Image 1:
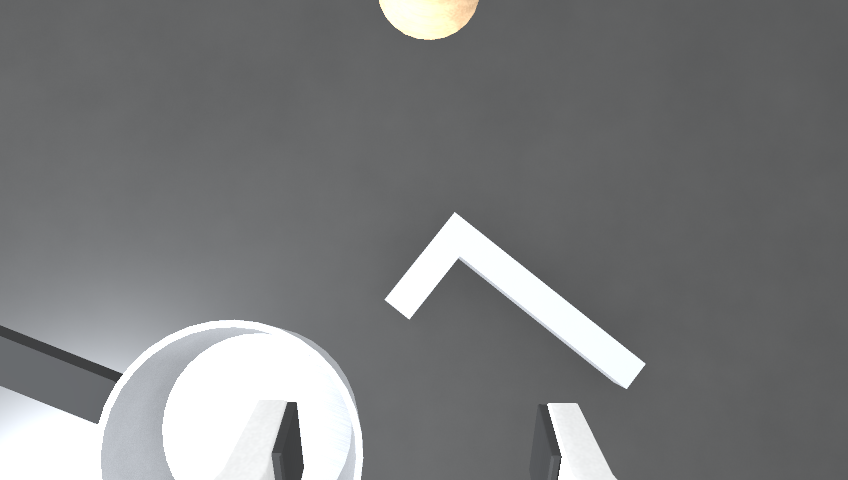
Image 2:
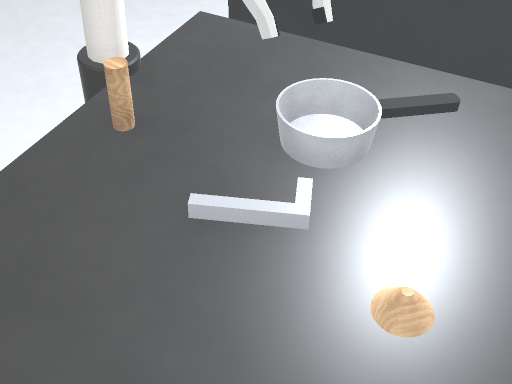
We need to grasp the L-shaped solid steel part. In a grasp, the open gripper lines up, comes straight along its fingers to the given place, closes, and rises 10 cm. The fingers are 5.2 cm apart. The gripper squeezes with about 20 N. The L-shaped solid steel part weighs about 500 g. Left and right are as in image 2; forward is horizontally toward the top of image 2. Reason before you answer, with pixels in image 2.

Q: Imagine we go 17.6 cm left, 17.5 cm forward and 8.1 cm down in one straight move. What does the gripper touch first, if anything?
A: Path of the gripper's tip: [297, 30] to [145, 19]
Height above the table: 19.9 cm to 11.8 cm
Nothing is in the way.
Answer: Nothing
